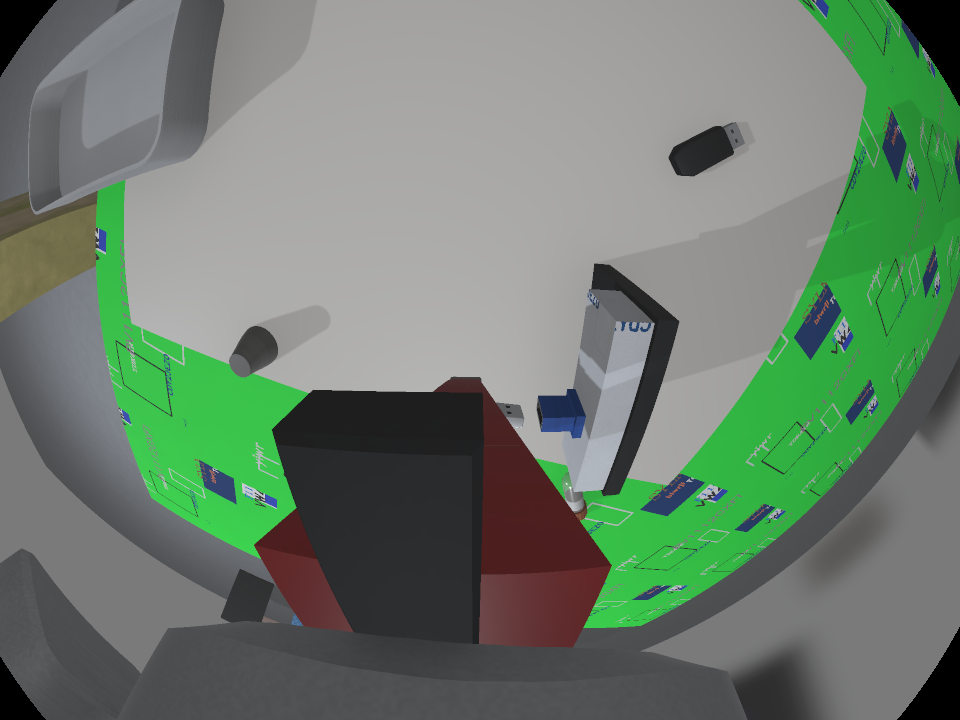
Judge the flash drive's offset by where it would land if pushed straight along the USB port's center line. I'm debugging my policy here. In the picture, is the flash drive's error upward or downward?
Downward

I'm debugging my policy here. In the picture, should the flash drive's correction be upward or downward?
Upward

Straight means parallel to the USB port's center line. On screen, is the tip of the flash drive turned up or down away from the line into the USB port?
down

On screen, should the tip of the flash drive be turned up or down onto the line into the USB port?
up

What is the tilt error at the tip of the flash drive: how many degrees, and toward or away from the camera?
5° away from the camera

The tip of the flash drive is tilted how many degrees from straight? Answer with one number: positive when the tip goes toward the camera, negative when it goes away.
-5°
